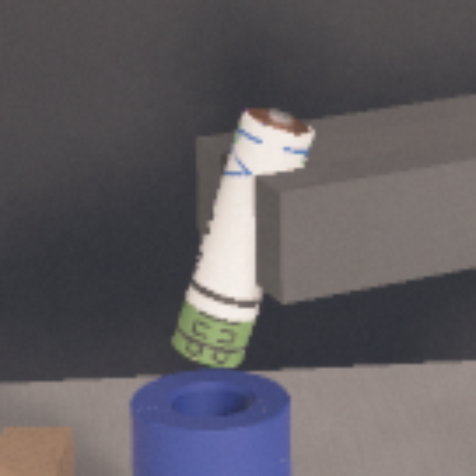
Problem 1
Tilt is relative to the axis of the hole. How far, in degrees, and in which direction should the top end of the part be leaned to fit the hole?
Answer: 18° to the left
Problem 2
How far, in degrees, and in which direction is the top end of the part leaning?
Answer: 18° to the right
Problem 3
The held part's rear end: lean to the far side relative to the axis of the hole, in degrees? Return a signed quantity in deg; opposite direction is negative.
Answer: 2
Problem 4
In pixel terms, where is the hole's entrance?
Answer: [210, 399]
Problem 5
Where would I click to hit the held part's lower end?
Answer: [206, 353]
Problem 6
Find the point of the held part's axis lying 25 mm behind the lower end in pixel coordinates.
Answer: [242, 238]
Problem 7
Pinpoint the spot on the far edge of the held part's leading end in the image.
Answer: [205, 341]
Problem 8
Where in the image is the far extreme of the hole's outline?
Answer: [210, 383]
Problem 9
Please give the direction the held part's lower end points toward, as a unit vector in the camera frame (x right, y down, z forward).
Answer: [-0.31, 0.91, 0.28]
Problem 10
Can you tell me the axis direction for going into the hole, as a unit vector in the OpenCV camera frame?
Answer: [-0.01, 0.93, 0.36]
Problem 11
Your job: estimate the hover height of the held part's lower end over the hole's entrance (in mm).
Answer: 10.0
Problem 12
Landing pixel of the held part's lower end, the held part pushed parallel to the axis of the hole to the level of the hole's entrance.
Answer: [207, 399]
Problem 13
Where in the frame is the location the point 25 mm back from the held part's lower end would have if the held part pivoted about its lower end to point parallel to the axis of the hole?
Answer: [203, 235]
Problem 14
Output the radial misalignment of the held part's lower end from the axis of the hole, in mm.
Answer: 0.6
